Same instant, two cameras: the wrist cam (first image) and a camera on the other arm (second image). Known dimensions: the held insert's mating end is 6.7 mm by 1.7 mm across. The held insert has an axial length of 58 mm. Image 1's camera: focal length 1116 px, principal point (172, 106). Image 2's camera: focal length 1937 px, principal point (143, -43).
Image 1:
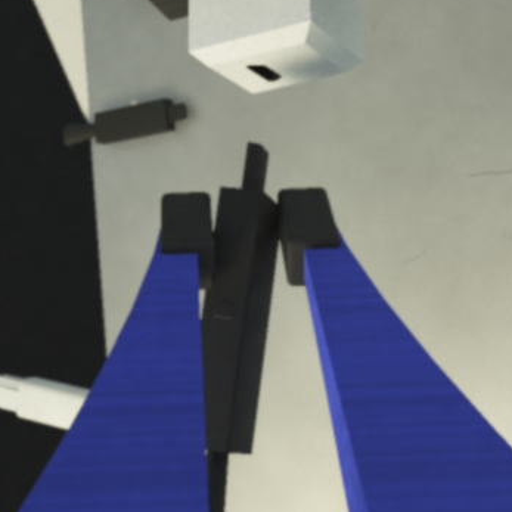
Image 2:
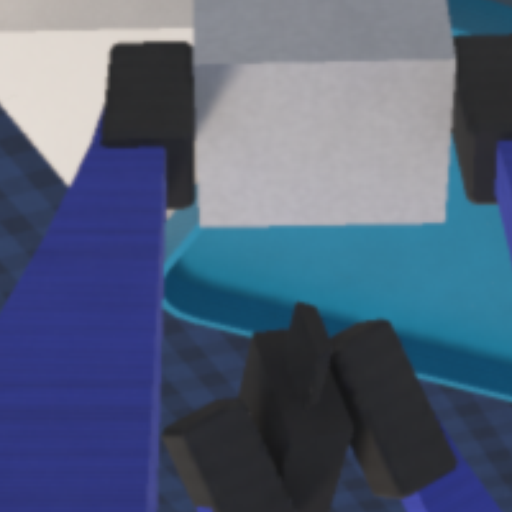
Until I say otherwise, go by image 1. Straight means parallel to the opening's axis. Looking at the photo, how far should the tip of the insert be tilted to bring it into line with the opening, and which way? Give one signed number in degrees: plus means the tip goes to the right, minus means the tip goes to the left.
-9°

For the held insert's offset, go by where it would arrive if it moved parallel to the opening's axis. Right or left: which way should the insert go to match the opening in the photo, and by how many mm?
Right, 1.1 mm

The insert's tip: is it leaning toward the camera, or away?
toward

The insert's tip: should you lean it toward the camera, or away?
away

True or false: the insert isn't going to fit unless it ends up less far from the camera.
False
